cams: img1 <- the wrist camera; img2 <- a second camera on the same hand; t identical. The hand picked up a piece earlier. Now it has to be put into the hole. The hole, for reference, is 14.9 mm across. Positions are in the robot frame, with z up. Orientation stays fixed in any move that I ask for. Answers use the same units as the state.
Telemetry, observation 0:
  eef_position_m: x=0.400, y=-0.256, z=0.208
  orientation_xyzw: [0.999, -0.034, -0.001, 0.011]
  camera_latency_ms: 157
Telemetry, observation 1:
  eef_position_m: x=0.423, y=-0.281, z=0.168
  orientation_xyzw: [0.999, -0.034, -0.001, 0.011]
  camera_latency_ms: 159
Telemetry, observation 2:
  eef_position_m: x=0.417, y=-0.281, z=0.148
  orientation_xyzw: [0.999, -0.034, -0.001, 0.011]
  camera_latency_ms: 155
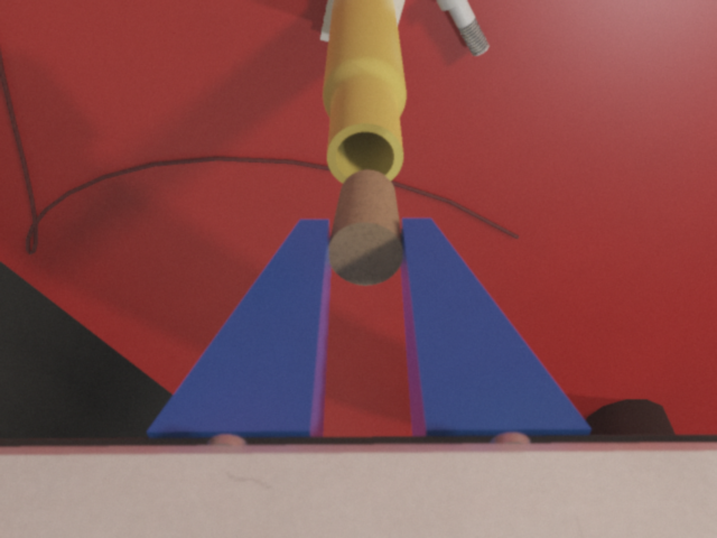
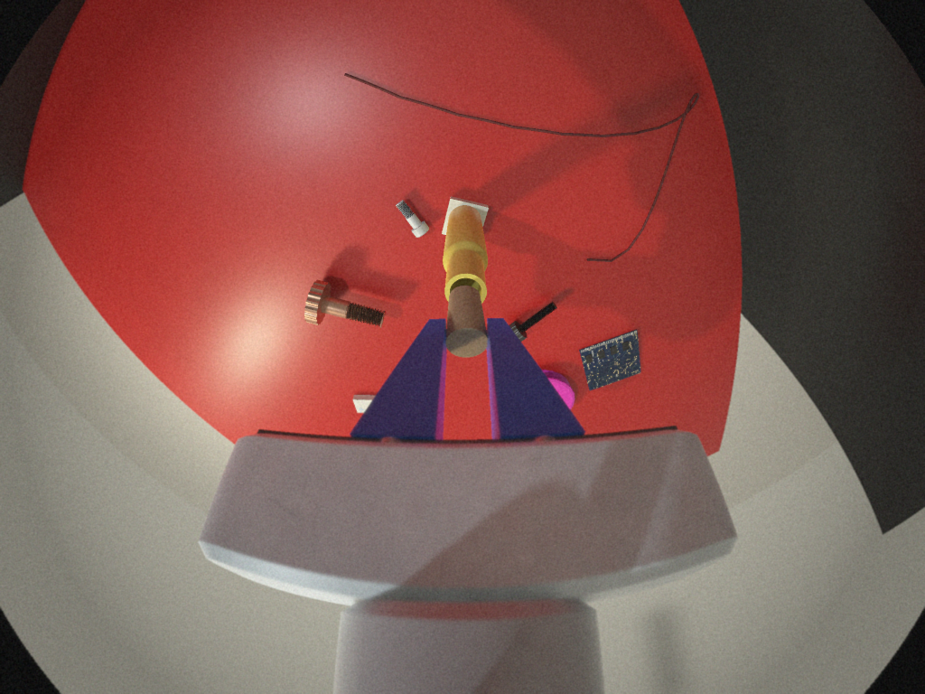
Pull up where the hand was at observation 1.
x=0.423, y=-0.281, z=0.168

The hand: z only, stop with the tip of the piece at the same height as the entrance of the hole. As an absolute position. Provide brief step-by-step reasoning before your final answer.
Now at x=0.417, y=-0.281, z=0.148
Move by x=0.000, y=0.000, z=-0.011
x: 0.417 + 0.000 = 0.417
y: -0.281 + 0.000 = -0.281
z: 0.148 - 0.011 = 0.137
So: x=0.417, y=-0.281, z=0.137

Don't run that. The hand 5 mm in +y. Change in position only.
x=0.000, y=0.005, z=0.000
